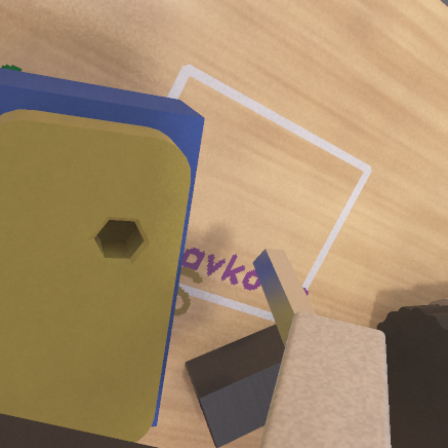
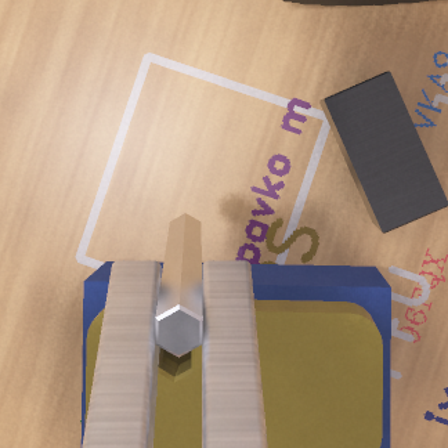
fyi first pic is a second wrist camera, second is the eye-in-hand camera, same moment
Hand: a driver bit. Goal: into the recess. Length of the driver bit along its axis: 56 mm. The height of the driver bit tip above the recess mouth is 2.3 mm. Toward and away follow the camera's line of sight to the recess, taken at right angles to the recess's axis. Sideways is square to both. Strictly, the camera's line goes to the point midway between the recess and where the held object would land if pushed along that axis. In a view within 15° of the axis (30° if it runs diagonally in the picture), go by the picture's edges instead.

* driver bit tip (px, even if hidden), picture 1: [270, 263]
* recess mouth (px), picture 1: [120, 241]
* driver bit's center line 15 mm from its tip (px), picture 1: [288, 302]
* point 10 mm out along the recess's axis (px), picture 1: [126, 262]
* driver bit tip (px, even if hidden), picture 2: [185, 230]
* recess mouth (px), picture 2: [174, 358]
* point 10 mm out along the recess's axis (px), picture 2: [168, 374]
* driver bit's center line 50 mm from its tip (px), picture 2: [180, 316]
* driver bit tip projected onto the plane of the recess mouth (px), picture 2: [186, 228]
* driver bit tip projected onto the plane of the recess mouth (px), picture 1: [267, 258]
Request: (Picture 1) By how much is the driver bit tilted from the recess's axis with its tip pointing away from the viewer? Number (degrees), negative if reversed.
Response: -1
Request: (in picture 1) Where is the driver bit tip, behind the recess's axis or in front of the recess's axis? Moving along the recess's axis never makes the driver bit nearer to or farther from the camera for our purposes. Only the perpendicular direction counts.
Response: behind
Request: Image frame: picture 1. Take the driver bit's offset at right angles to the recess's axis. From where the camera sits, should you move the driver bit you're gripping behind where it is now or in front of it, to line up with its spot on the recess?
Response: In front
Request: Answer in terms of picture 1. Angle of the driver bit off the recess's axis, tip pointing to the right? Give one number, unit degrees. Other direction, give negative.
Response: 8
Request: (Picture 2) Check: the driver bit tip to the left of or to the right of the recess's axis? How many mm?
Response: right, 3 mm
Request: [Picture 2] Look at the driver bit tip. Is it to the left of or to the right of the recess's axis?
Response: right
